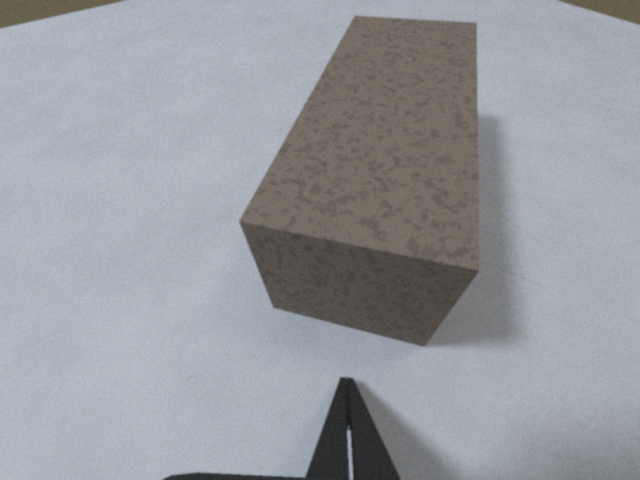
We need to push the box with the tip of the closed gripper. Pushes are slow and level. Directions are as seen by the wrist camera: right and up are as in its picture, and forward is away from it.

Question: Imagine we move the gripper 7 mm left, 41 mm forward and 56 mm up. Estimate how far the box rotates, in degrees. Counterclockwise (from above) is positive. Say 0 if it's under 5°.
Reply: -9

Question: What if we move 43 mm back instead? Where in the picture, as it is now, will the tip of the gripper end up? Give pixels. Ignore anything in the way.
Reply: (358, 450)
